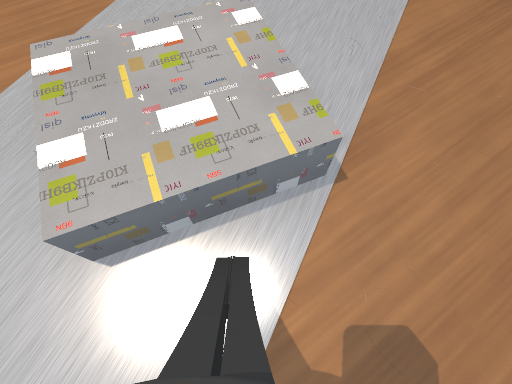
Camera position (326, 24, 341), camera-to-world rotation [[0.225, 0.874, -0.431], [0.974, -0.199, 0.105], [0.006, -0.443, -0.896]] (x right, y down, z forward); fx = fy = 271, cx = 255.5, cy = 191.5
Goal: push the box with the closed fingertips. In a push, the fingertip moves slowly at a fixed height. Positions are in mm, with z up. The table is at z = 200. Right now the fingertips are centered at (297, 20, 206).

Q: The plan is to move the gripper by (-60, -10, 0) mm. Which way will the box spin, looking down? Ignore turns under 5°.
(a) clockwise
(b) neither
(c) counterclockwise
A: b

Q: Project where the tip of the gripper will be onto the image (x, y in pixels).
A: (197, 164)
